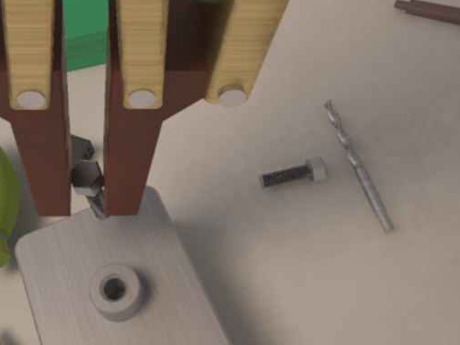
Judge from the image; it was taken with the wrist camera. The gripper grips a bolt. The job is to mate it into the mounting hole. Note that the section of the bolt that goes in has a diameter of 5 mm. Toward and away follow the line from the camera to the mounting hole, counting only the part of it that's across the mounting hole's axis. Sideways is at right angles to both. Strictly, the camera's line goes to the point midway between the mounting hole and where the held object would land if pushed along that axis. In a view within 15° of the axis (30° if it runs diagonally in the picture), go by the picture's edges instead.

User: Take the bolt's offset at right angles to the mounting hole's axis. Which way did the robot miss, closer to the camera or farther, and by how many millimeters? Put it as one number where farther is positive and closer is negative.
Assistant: +19.5 mm
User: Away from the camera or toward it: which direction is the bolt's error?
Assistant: Away from the camera.
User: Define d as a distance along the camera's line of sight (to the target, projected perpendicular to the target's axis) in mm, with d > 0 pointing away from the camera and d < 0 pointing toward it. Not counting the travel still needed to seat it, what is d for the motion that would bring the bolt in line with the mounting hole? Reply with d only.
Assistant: -19.5
